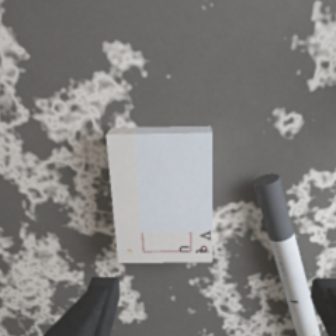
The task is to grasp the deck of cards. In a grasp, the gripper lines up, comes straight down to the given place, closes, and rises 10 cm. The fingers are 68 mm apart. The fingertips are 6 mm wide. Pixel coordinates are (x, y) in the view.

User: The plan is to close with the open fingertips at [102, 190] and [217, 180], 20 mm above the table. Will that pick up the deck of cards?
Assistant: No.
